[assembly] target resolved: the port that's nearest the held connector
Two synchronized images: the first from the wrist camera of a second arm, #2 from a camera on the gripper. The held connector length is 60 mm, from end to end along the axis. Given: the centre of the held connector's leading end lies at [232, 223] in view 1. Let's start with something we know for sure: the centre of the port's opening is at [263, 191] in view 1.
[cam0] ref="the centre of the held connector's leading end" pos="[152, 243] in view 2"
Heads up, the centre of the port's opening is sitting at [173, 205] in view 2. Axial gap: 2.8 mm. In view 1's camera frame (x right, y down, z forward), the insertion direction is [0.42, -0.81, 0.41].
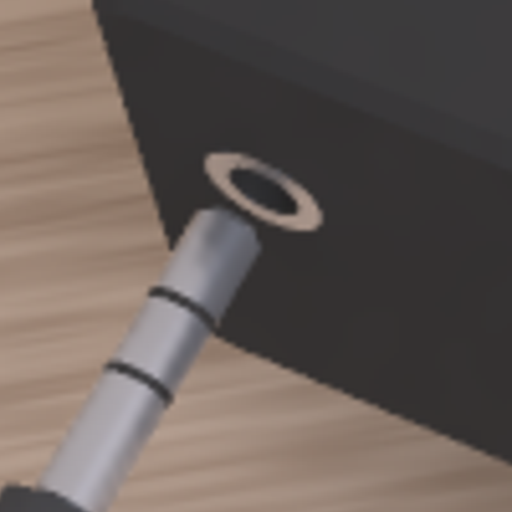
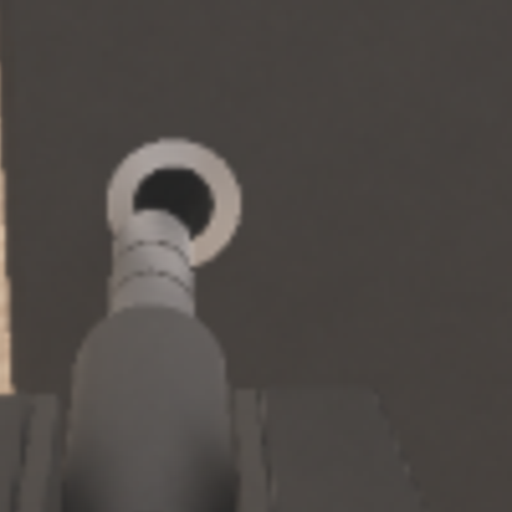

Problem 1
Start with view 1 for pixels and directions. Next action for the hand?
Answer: Shift the held connector 0.9 mm to the right and 2.9 mm toward the viewer. Then slide it straight in.
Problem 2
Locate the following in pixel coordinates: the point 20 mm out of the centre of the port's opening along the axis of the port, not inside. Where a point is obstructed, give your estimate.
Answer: [150, 384]
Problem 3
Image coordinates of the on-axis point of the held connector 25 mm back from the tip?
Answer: [89, 467]
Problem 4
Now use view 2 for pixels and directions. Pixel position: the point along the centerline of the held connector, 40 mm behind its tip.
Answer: [149, 431]
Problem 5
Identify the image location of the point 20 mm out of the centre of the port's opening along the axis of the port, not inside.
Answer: [174, 281]
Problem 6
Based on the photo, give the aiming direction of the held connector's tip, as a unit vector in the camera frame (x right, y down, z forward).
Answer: [0.00, -0.31, 0.95]
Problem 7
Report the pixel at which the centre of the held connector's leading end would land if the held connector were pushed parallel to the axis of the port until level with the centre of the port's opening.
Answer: [152, 233]
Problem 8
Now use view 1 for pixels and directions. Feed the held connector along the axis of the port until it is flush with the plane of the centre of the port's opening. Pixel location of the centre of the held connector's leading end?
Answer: [248, 196]
